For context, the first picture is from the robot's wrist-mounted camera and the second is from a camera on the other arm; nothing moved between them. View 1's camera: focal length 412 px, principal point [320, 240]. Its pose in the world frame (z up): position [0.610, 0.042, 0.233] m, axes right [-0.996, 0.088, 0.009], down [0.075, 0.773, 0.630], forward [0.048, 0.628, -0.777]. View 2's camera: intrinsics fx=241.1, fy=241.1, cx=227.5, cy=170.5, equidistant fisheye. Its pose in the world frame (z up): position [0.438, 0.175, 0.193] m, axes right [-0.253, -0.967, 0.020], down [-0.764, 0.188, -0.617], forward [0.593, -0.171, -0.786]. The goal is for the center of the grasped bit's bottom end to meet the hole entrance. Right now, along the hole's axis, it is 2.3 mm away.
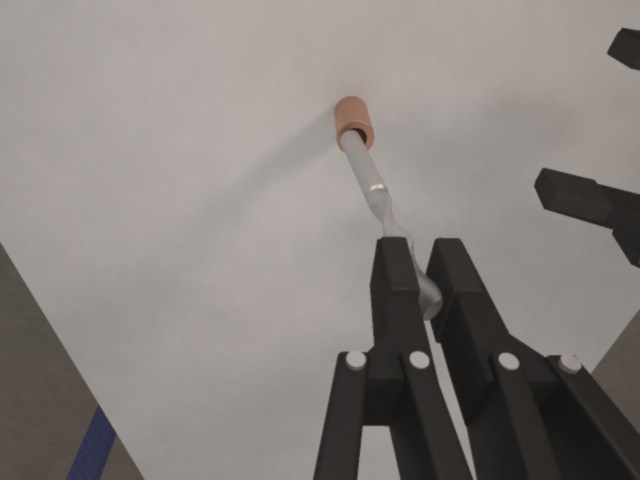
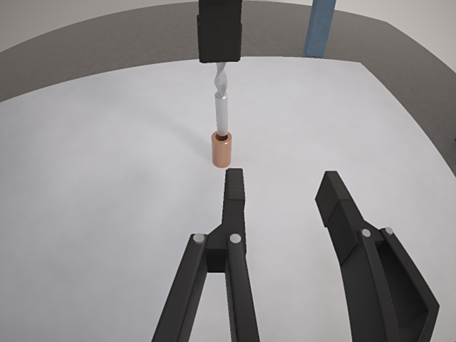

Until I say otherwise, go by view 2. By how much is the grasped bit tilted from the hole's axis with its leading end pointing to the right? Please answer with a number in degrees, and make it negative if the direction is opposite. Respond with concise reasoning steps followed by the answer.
Leading end at [222, 132]
50 mm back along its center line: [221, 94]
If it were straight, that would be at [222, 87]
The difference has a component of 1.6 px to the left
At about 1.26 px/mm, that's 1.6 / 1.26 = 1.3 mm
Its tail end leans asin(1.3 / 50) = 1° that way, so its leading end points to the right
Final answer: 1

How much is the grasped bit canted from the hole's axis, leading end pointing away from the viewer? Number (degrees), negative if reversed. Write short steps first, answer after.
If it were straight, the grasped bit would be seen about 47° from end-on
It's seen about 37° from end-on
Its tail end leans 47 - 37 = 10° toward the viewer, so its leading end points away from the viewer
Final answer: 10

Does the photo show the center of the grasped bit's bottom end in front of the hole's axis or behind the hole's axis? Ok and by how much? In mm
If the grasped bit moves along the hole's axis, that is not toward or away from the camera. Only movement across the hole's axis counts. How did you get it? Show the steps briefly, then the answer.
View 2: leading end at [222, 132], hole at [221, 136]
View 1: leading end at [349, 138], hole at [355, 138]
Let g be the gap along the axis, d the offset away from view 2's camera, and s the offset to the right in view 2
s ≈ 0.8 mm
In view 2 it looks 4.0 mm out along the axis: 0.72 g + 0.69 d = 4.0
In view 1 it looks -2.8 mm across the axis (right is positive): -0.93 d + 0.36 s = -2.8
Solving: g = 2.4 mm, d = 3.3 mm
Final answer: behind, 3.3 mm
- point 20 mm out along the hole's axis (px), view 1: [358, 157]
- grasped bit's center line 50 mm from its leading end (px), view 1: [377, 195]
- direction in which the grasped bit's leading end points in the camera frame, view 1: [-0.18, -0.66, 0.73]
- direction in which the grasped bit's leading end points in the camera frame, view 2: [0.00, 0.47, 0.88]
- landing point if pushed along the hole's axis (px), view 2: [222, 134]
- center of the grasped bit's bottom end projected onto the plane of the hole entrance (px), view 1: [349, 136]

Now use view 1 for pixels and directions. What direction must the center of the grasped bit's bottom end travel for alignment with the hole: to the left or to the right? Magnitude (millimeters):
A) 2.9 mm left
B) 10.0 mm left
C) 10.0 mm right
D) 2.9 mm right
D

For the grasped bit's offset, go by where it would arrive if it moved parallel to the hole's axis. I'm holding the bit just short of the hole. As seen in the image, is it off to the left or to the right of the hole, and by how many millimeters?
To the left, 2.9 mm
